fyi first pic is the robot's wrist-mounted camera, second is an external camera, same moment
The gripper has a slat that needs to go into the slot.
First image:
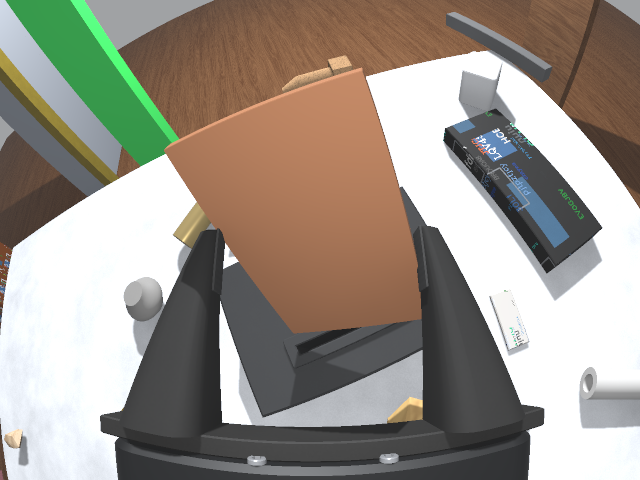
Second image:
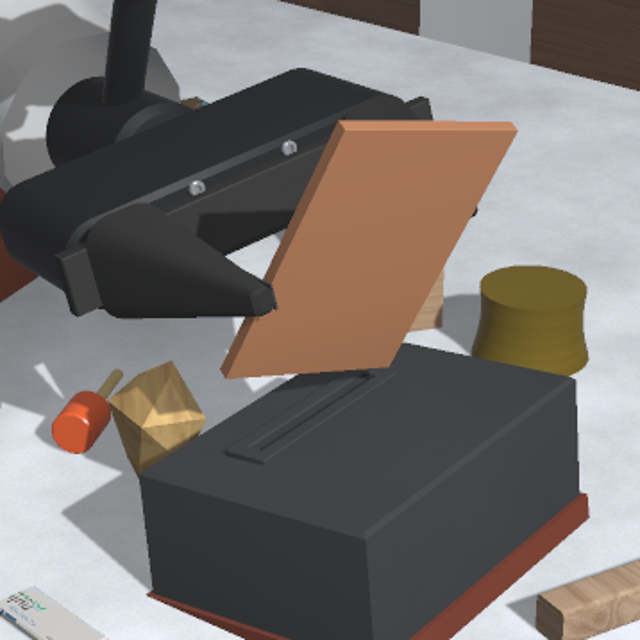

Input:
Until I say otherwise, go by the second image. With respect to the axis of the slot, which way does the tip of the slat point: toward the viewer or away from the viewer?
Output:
away
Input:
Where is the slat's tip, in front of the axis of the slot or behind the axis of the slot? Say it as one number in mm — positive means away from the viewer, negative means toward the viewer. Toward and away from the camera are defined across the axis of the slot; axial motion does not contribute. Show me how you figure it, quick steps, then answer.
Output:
Tip at (306, 368), slot at (315, 408)
Gap along the axis ≈ 13.2 mm
Pushed straight in, it lands at (309, 408)
Its miss has a component of 0.5 px away from the viewer
Scale that way ≈ 1.4 px/mm
Offset = 0.5 / 1.4 = 0.4 mm
Final answer: +0.4
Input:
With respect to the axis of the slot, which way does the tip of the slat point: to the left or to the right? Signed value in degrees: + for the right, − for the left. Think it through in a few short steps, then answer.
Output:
Tip at (306, 368)
50 mm back along its center line: (369, 244)
If it were straight, that would be at (292, 211)
The difference has a component of 73.3 px to the right
At about 3.49 px/mm, that's 73.3 / 3.49 = 21.0 mm
Its tail end leans asin(21.0 / 50) = 25° that way, so its tip points to the left
Final answer: -25
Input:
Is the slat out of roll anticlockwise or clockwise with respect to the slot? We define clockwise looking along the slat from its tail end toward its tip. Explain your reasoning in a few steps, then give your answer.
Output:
Across its tip, its midline runs from (222, 374) to (385, 362)
Matched to the slot, that would run from (246, 403) to (361, 336)
So it's rolled about 24° clockwise
Final answer: clockwise
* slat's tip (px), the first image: (357, 323)
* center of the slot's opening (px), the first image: (356, 324)
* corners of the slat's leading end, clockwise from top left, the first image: (295, 326), (428, 309), (428, 318), (293, 333)
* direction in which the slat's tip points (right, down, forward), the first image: [0.36, 0.72, 0.59]
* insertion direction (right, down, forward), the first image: [0.15, 0.36, 0.92]
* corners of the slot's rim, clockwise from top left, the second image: (249, 446), (364, 371), (376, 373), (261, 449)
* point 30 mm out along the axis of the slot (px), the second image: (307, 316)
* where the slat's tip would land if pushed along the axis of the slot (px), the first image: (359, 326)
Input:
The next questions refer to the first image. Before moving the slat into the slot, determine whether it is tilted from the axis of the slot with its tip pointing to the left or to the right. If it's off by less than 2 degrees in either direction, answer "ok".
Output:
right
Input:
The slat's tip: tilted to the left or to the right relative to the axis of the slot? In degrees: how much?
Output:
right, 13 degrees
